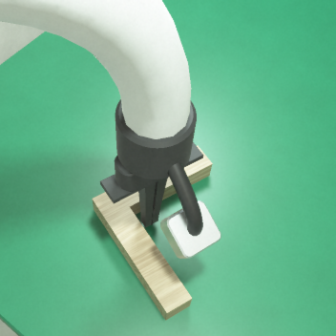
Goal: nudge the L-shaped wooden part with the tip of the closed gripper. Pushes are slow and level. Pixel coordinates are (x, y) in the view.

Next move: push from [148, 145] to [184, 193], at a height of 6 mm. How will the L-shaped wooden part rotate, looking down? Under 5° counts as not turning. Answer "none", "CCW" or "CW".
CW
